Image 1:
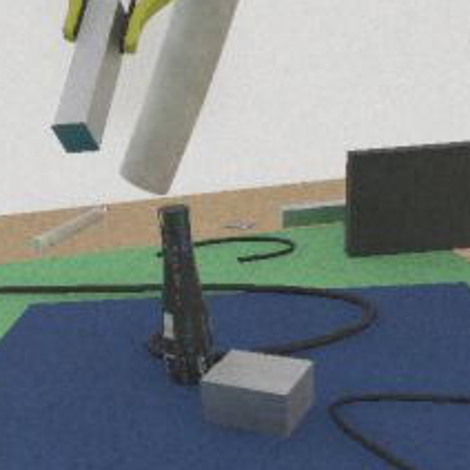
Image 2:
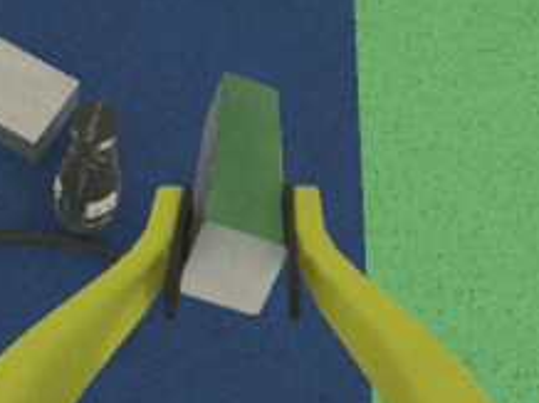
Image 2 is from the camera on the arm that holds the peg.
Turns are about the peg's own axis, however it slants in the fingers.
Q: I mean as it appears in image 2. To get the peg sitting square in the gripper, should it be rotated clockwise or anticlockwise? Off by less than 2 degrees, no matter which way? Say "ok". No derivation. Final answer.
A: Anticlockwise
